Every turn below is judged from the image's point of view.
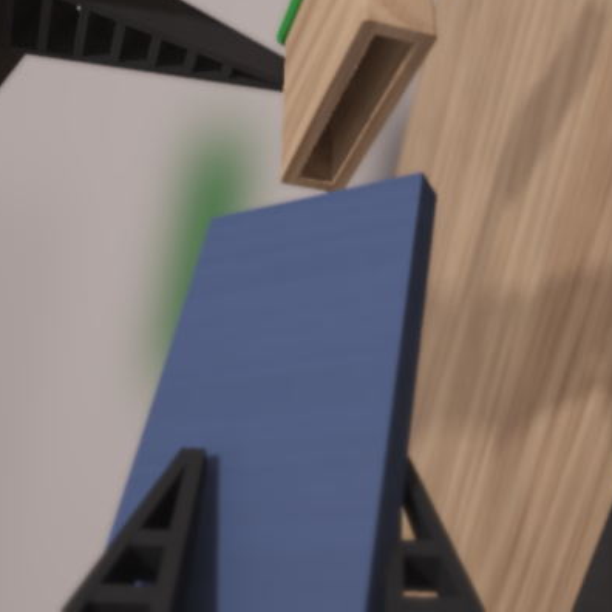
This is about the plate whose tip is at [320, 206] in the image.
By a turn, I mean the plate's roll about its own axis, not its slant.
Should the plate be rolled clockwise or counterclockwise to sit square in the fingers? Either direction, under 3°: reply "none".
clockwise
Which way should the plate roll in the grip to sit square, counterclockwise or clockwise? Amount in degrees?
28° clockwise
